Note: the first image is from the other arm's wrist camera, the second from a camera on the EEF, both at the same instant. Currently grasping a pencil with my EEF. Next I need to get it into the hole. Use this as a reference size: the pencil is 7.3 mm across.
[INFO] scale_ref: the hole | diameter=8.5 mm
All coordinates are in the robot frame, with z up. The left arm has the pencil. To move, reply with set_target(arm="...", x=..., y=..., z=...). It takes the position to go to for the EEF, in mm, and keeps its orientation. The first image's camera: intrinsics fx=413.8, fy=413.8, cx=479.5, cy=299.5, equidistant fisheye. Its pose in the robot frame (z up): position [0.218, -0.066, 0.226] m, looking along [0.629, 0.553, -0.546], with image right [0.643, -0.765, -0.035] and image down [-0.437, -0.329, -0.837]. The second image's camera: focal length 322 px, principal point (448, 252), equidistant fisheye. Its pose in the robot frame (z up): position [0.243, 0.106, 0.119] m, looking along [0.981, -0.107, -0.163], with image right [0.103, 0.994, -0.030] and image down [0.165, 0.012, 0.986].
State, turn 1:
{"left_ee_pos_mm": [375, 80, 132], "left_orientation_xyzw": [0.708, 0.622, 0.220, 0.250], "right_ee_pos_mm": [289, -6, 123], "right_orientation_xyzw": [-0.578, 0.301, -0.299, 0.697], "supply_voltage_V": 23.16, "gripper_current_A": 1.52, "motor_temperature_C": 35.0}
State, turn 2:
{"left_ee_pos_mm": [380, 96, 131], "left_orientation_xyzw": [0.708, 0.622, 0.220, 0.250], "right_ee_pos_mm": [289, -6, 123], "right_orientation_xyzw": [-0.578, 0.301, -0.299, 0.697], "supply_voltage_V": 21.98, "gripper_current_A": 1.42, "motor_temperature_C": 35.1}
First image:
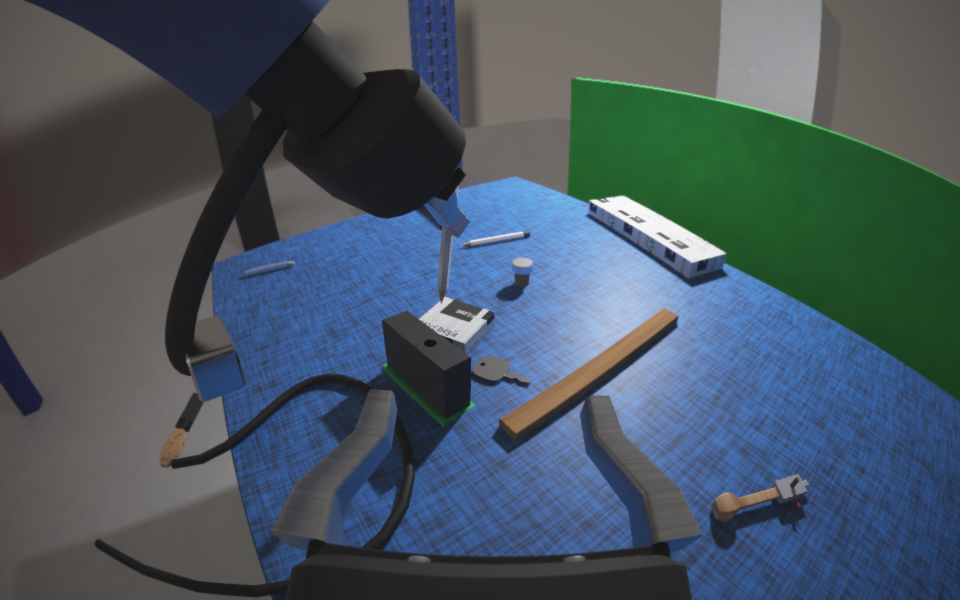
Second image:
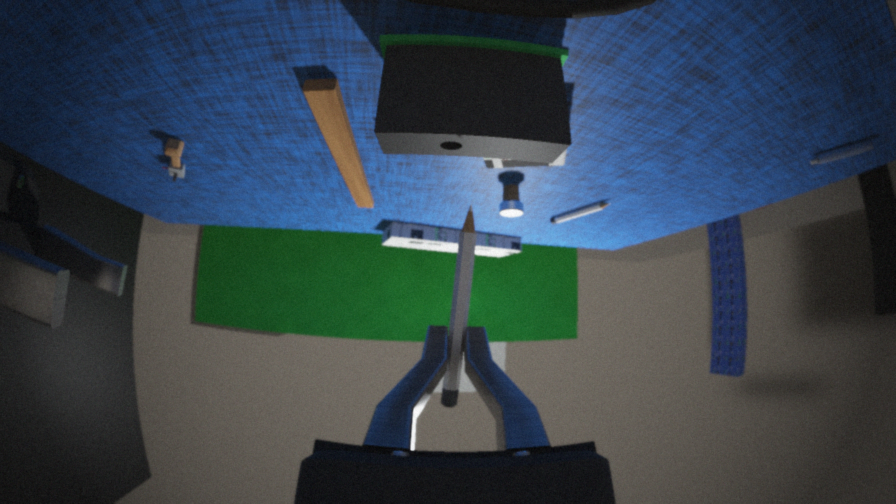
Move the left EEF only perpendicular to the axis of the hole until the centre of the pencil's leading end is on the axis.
set_target(arm="left", x=362, y=89, z=132)
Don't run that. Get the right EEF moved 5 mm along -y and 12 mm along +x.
set_target(arm="right", x=301, y=-11, z=123)
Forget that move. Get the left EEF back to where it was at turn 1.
set_target(arm="left", x=375, y=80, z=132)
